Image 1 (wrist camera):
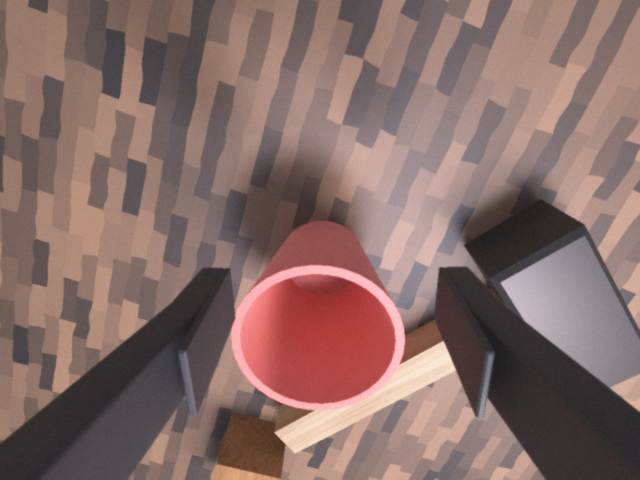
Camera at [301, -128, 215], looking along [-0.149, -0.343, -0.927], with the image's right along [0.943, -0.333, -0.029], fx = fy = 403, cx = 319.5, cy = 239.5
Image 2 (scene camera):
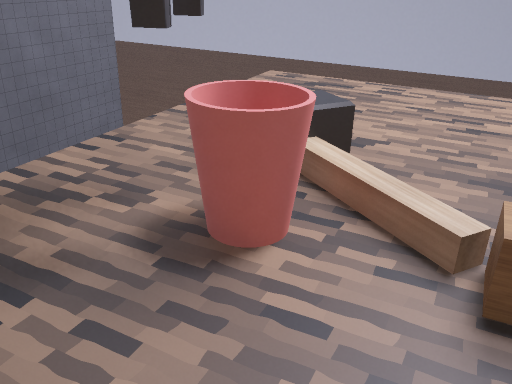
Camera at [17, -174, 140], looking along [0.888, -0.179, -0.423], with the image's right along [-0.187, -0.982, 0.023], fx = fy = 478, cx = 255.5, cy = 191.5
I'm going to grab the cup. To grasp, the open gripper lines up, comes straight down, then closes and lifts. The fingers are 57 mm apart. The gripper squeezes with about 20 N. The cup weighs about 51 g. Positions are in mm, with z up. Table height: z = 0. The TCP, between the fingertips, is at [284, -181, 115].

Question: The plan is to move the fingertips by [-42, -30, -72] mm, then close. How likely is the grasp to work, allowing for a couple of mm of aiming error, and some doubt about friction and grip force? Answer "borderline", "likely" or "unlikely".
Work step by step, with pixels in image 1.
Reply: Open fingertips: [213, 295] and [330, 295]
Their height above the table: 43 mm
Way in: clear.
The fingers overlap it by 37 mm from their tips.
Width at the pads: 7 mm
Once gripped, the pads press on it about 10° from head-on.
Weight: about 51 g
Center of mass: [320, 291], 30 mm horizontally from the middle of where it's gripped
The pads can hold that.
Answer: likely

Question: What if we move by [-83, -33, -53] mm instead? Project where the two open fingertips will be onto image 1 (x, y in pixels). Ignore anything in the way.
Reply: [125, 346] and [246, 346]

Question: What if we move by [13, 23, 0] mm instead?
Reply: [242, 204] and [464, 202]

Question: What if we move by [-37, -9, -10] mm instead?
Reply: [148, 331] and [322, 331]

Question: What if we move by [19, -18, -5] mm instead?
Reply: [319, 317] and [510, 317]

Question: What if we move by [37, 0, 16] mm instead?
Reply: [362, 283] and [613, 283]

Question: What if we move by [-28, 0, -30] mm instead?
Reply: [180, 274] and [337, 274]

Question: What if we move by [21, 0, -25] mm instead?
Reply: [306, 239] and [479, 238]
